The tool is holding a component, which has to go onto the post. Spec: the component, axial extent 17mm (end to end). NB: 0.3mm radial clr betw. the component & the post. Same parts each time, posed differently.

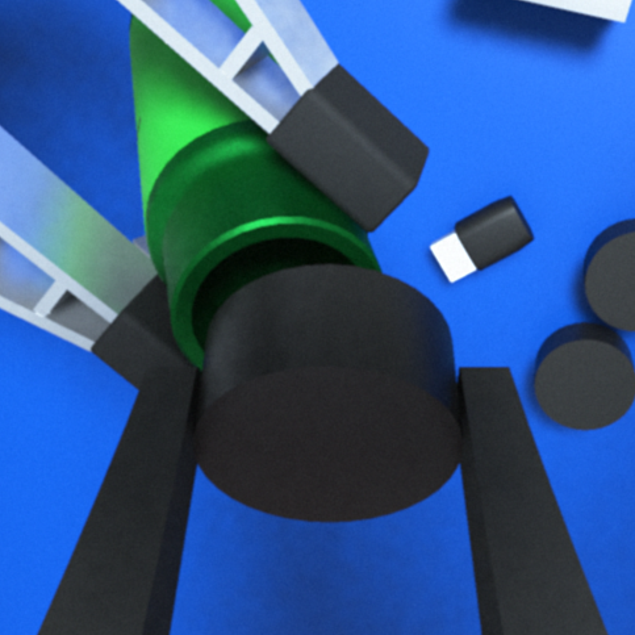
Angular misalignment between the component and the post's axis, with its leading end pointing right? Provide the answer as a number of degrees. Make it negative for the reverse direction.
13
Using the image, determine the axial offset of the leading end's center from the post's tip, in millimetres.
6.1 mm

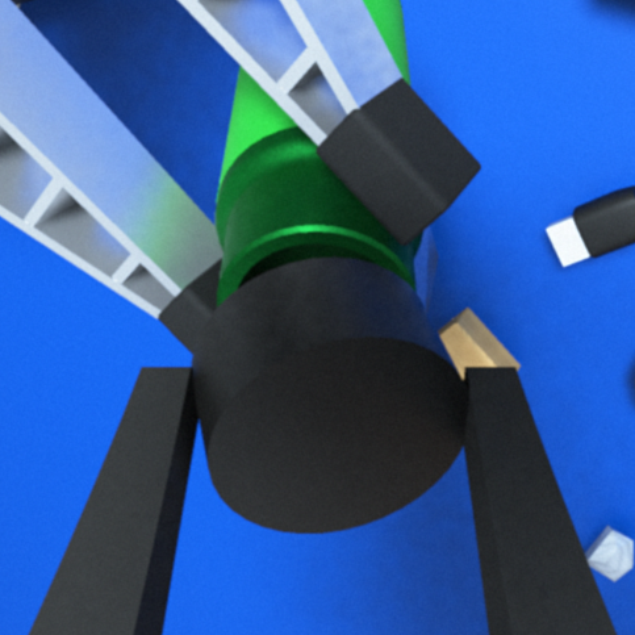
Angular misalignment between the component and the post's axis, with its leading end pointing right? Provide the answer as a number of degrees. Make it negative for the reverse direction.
-14
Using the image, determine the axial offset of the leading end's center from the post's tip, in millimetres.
14.1 mm

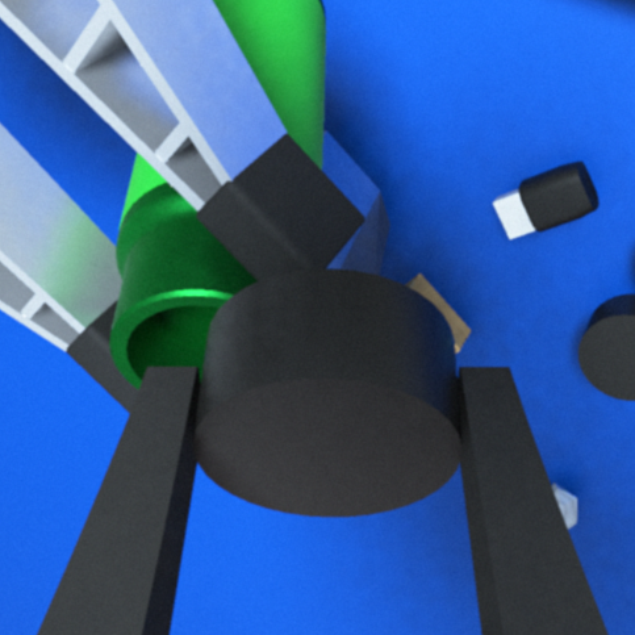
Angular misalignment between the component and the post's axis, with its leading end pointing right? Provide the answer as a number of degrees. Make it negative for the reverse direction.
0
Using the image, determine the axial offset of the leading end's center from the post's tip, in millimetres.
12.2 mm

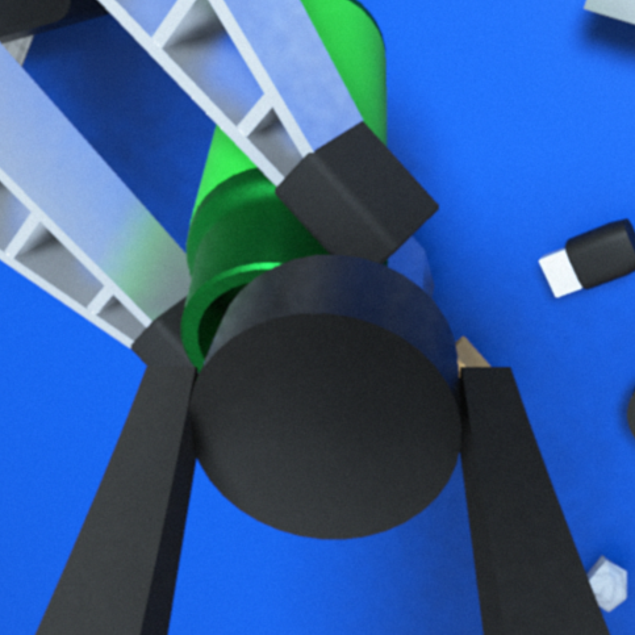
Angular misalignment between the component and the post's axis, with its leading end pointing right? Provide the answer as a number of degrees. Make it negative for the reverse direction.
4
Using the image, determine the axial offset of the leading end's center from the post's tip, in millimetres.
14.2 mm

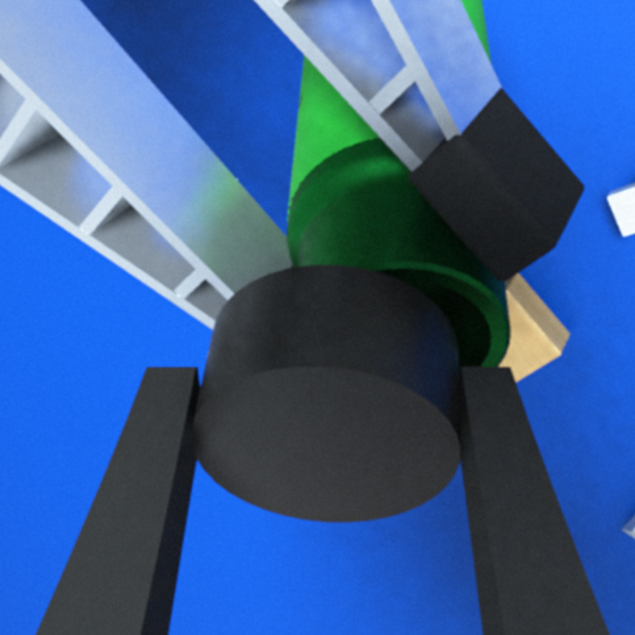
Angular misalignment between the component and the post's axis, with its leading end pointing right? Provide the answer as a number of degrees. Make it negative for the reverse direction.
2
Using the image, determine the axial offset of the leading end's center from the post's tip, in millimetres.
2.4 mm

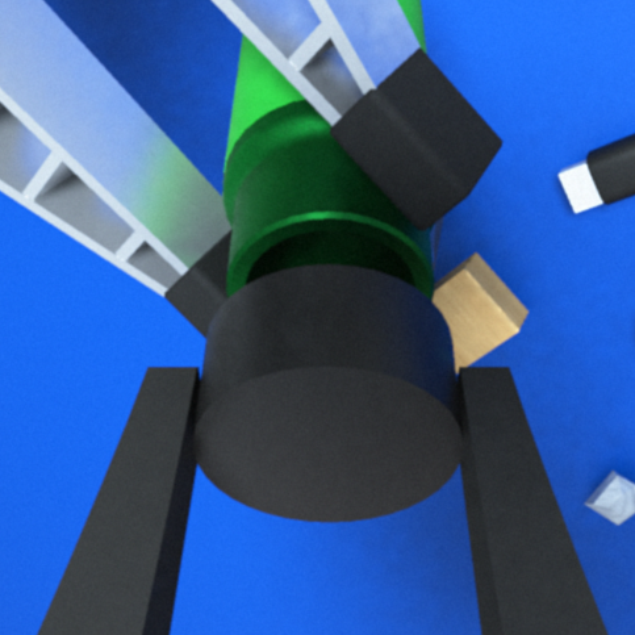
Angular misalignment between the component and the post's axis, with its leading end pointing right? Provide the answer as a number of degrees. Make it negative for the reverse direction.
0
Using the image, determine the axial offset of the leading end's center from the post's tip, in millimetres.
11.4 mm

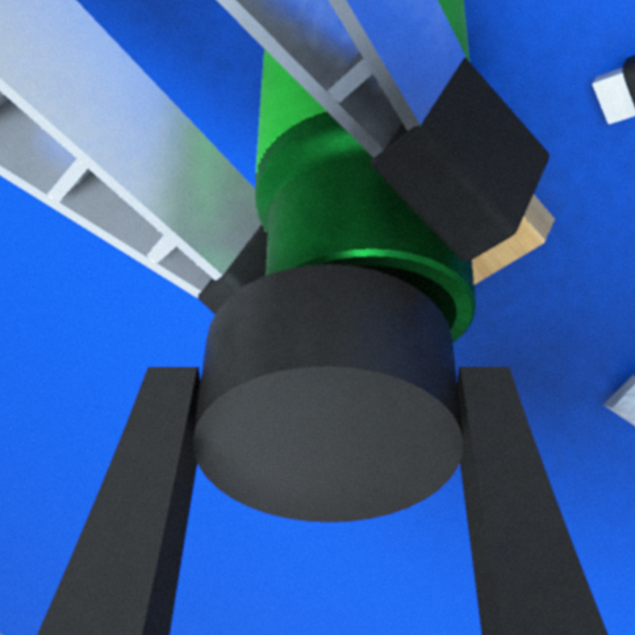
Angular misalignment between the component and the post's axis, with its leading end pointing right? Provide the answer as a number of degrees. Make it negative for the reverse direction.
0
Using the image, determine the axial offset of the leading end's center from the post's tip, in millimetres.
7.2 mm

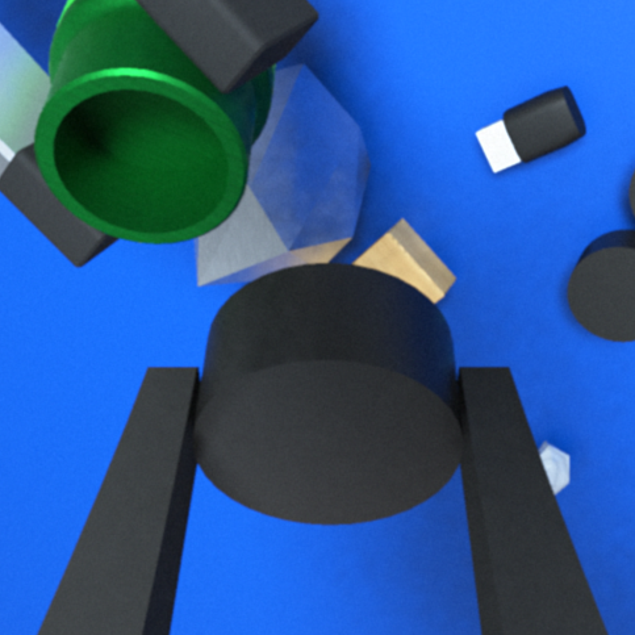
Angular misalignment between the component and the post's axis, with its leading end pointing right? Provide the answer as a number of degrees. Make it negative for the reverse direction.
1
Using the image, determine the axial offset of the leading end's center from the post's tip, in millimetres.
23.7 mm
